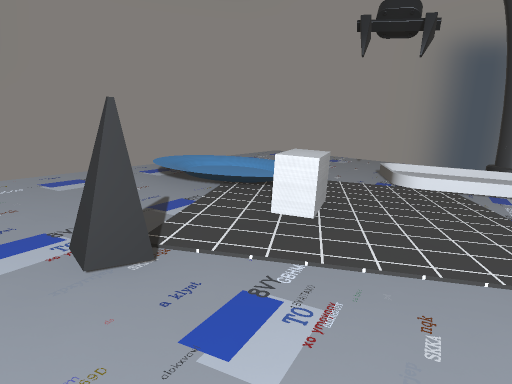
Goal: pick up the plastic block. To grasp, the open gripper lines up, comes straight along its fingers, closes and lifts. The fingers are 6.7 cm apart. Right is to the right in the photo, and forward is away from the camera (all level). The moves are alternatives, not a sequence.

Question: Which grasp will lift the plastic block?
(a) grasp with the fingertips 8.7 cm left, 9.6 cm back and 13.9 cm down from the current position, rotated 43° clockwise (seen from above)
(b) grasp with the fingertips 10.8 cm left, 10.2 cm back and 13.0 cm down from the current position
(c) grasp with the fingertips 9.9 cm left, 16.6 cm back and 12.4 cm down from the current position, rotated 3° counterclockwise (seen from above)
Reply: (b)

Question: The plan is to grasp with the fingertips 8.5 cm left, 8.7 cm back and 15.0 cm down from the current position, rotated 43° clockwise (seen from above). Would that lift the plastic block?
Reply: No.

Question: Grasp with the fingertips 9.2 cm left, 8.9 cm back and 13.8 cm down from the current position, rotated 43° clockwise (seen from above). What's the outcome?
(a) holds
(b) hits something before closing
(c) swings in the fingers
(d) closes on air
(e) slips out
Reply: e

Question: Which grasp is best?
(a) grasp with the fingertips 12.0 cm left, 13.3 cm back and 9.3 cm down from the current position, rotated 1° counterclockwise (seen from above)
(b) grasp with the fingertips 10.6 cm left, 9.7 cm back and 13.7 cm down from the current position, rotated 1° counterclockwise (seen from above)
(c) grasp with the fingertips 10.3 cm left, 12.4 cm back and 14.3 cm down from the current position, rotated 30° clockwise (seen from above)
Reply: (b)

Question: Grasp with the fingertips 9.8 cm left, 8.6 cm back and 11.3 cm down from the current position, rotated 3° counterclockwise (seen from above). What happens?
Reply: The fingers miss it, and close on air.

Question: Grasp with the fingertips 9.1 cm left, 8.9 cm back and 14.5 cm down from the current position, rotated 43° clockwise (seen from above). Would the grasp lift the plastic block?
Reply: No.

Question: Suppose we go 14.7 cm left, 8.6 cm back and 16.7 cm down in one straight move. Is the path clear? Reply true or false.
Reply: false
